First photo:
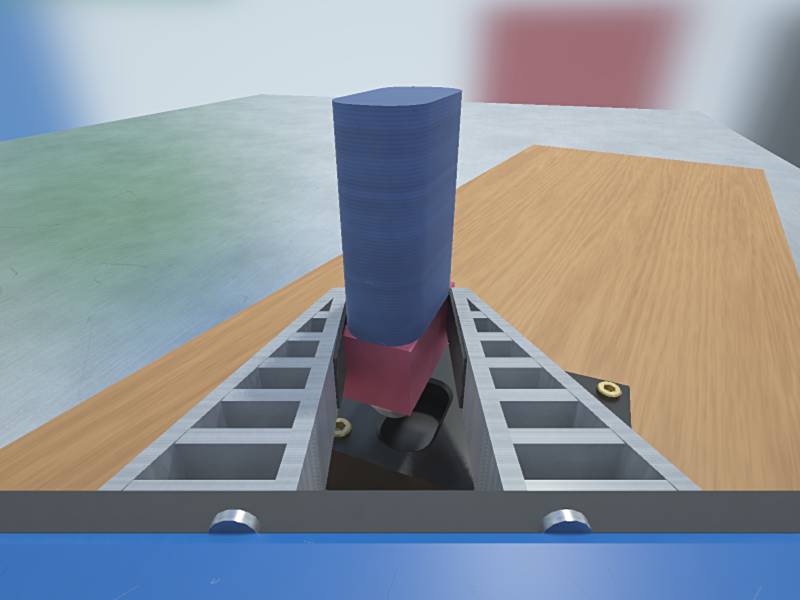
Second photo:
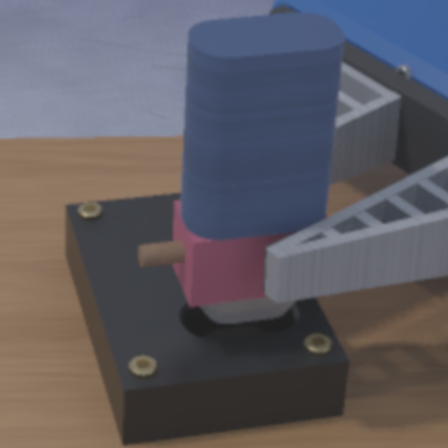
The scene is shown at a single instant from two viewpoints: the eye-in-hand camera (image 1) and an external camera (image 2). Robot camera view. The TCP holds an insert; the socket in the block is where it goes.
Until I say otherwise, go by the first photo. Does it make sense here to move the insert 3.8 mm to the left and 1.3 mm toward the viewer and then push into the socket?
No. That move goes the wrong way. Move the insert 3.8 mm to the right and 1.3 mm toward the viewer. Then guide it straight in.

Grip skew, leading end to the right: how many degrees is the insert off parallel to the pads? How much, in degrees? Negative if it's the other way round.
0

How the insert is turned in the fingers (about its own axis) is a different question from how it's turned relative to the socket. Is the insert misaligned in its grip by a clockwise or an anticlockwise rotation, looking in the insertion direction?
Clockwise
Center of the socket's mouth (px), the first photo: (416, 410)
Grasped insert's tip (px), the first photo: (401, 392)
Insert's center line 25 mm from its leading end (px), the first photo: (401, 308)
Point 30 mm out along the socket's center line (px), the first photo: (418, 311)
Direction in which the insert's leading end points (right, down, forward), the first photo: [0.00, 0.86, 0.50]
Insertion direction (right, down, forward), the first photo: [0.00, 0.86, 0.50]
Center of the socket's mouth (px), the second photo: (239, 314)
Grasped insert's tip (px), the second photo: (246, 307)
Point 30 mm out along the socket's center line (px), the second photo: (247, 205)
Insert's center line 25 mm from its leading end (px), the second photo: (252, 216)
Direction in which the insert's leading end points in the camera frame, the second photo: [-0.02, 0.87, 0.49]
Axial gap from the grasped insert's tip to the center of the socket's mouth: 5.0 mm
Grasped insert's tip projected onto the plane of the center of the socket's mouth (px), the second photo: (244, 325)
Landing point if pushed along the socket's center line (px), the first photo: (401, 406)
